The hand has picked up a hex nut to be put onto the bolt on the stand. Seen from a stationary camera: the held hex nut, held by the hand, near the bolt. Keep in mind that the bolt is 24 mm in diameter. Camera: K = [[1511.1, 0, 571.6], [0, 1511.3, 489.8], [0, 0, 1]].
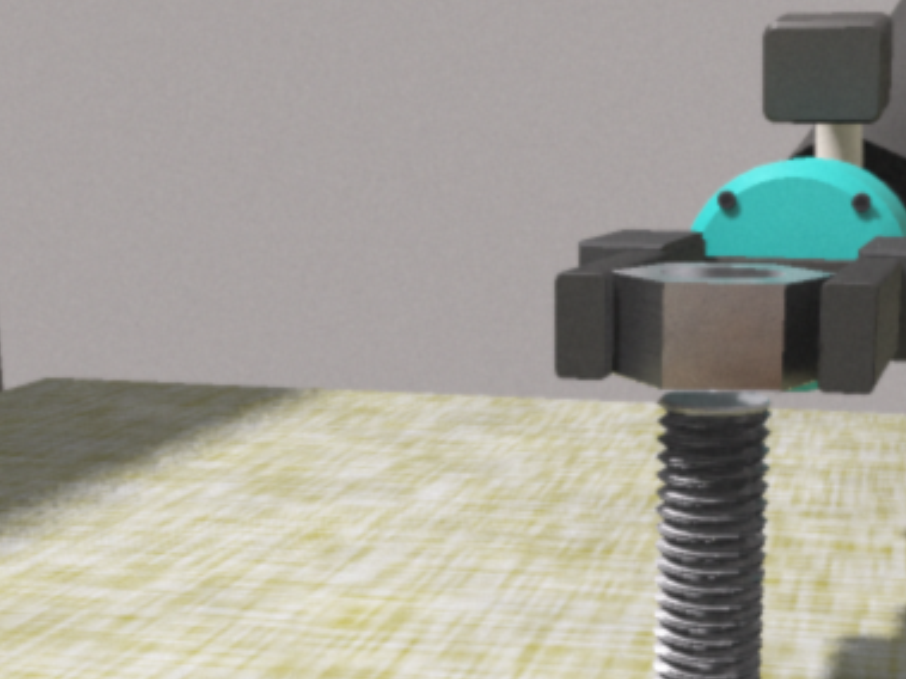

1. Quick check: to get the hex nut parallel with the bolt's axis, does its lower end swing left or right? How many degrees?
0°
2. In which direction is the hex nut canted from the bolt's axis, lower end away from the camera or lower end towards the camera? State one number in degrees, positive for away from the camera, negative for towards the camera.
0
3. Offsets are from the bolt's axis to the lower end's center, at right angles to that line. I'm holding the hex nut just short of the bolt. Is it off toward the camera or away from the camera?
It's off toward the camera.
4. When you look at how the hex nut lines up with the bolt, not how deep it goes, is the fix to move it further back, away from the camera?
Yes
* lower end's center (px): [719, 375]
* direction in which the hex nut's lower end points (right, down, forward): [-0.01, 0.97, 0.24]
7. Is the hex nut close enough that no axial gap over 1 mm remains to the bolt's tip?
no
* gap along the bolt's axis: 6.2 mm
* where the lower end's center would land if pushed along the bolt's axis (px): [718, 405]
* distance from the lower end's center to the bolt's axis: 9.3 mm
